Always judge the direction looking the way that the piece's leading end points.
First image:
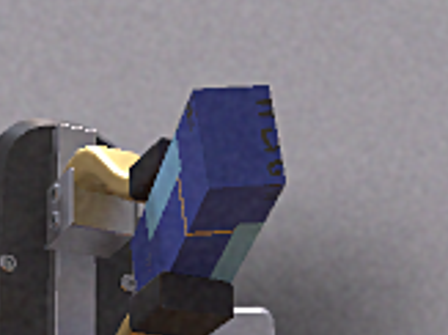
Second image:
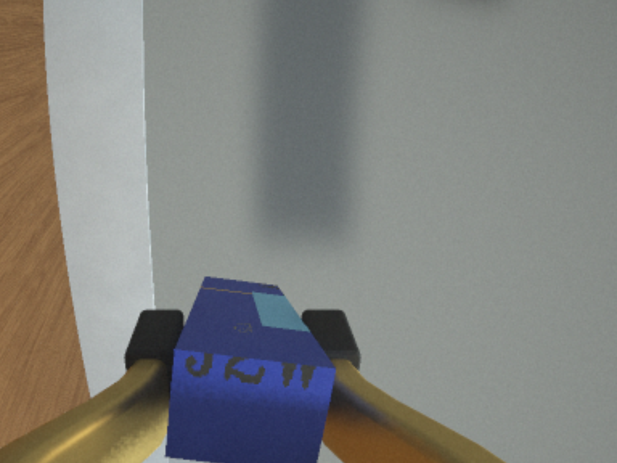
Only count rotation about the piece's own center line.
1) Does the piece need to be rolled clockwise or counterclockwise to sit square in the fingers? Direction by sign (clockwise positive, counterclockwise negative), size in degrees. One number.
-8
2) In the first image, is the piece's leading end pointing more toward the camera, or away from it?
toward
